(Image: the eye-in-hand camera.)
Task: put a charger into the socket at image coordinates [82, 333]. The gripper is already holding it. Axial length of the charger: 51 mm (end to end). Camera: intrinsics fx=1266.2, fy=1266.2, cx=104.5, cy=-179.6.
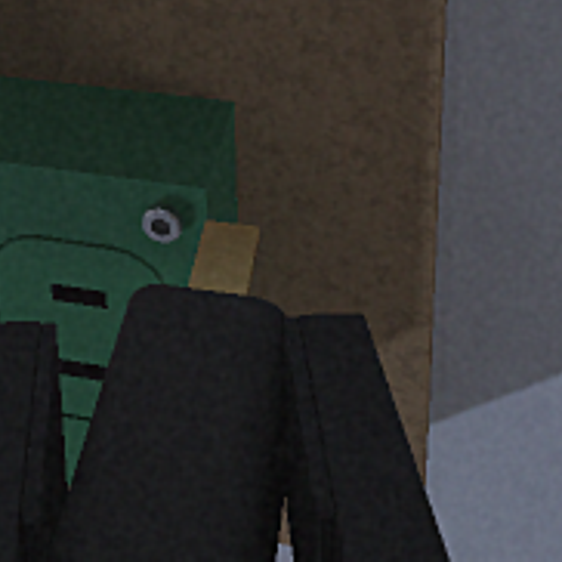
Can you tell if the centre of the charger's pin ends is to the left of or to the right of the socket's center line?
Right
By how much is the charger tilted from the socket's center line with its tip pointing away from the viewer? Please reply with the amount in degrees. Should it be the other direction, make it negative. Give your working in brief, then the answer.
If it were straight, the charger would be seen about 42° from end-on
It's seen about 42° from end-on
Its back end leans 42 - 42 = 0°
=> 0
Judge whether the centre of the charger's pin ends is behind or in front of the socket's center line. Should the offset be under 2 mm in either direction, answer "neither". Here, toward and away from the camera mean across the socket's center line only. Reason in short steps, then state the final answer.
Tip at (233, 270), socket at (82, 333)
Gap along the axis ≈ 6.6 mm
Pushed straight in, it lands at (243, 233)
Its miss has a component of 152.9 px toward the viewer
Scale that way ≈ 5.94 px/mm
Offset = 152.9 / 5.94 = 25.7 mm
=> In front
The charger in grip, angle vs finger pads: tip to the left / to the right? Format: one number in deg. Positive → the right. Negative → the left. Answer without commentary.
13
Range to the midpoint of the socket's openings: 18.1 cm
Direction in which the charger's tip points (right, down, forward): [0.24, -0.36, 0.90]
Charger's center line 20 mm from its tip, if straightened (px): (198, 402)
